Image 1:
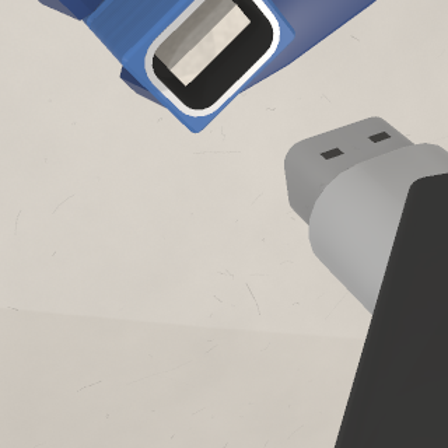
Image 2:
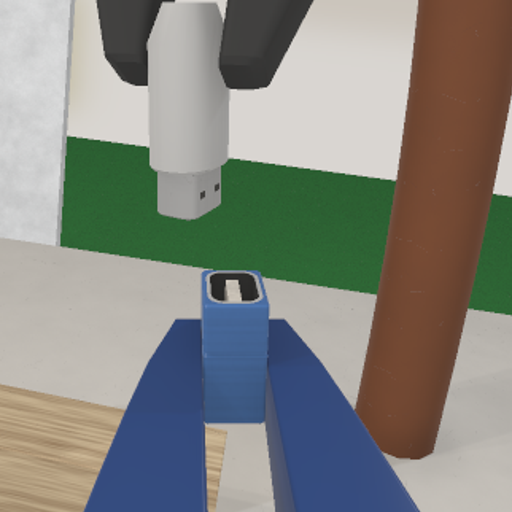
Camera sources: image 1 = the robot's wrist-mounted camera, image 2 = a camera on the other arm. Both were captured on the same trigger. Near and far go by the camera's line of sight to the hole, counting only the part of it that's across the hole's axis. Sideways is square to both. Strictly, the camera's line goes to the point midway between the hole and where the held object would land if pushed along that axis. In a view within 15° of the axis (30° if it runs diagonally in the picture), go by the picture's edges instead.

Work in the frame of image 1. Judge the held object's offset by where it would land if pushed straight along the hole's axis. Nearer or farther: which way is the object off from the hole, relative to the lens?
Farther
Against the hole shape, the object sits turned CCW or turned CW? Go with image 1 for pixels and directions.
CW
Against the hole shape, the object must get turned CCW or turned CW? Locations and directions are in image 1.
CCW
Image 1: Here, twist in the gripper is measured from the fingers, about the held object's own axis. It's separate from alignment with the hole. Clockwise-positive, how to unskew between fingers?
-15°
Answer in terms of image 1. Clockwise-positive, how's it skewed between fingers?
+15°
